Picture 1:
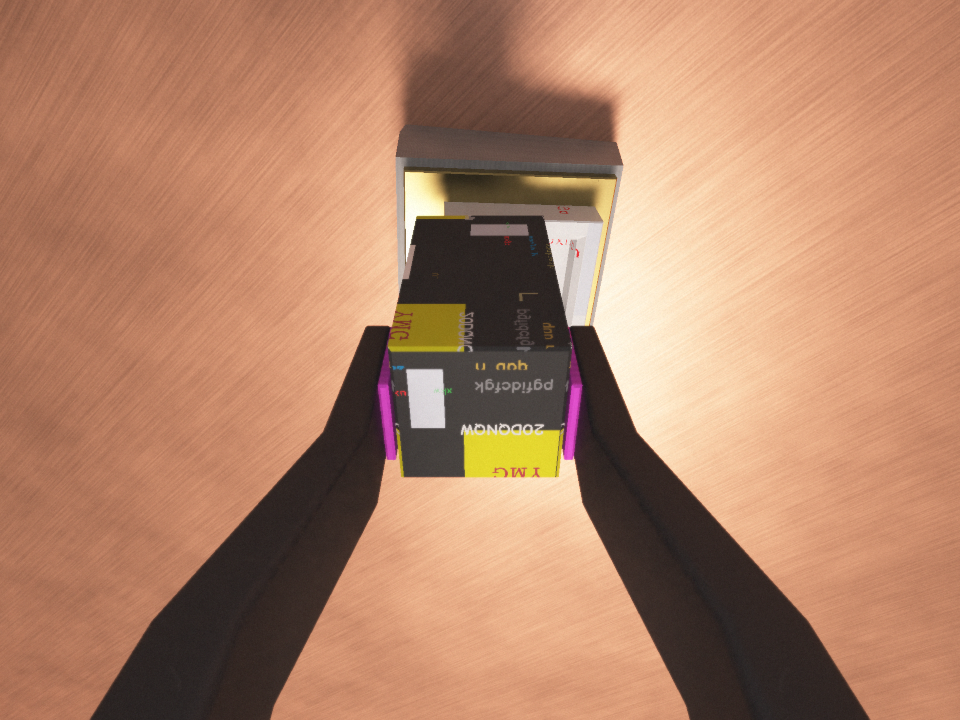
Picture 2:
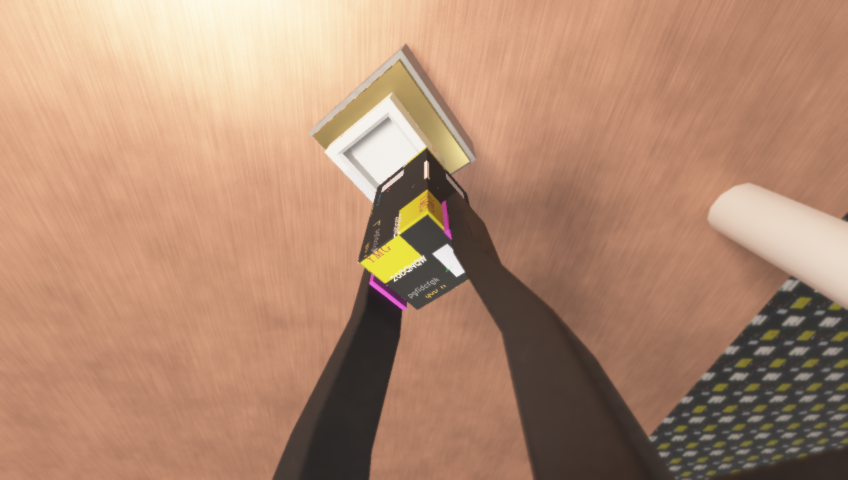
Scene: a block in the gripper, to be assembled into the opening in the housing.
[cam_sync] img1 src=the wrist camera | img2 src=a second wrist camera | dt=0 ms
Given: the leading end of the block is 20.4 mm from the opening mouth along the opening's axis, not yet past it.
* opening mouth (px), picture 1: (517, 290)
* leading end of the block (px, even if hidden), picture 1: (480, 271)
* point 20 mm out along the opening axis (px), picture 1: (526, 326)
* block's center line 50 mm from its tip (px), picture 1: (480, 393)
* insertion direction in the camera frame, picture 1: [-0.06, -0.58, 0.82]
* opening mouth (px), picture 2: (384, 161)
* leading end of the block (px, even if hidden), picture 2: (422, 189)
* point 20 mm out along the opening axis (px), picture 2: (378, 179)
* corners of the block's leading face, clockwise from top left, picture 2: (379, 186), (426, 147), (465, 193), (419, 225)
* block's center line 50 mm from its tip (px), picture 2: (422, 253)
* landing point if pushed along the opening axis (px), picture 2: (424, 171)
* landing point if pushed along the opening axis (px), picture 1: (475, 238)
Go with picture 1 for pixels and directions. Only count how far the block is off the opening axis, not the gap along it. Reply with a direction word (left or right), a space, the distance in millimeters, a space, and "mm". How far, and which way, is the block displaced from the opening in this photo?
left 9.2 mm
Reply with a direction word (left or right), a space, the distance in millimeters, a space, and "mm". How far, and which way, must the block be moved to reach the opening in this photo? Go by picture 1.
right 9.2 mm
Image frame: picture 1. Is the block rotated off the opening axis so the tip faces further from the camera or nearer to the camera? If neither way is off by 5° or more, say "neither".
neither
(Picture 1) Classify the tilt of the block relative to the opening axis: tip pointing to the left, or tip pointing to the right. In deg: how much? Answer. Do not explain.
right, 4°
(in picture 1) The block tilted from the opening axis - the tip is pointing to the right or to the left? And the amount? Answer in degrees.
right, 4°
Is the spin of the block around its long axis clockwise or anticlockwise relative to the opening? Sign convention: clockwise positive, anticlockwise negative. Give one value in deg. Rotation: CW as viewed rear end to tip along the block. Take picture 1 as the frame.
-3
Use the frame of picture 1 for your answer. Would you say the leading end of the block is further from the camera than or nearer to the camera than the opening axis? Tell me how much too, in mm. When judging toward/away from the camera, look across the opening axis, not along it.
nearer, 19.2 mm
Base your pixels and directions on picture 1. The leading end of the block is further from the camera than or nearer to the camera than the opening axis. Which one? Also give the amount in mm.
nearer, 19.2 mm
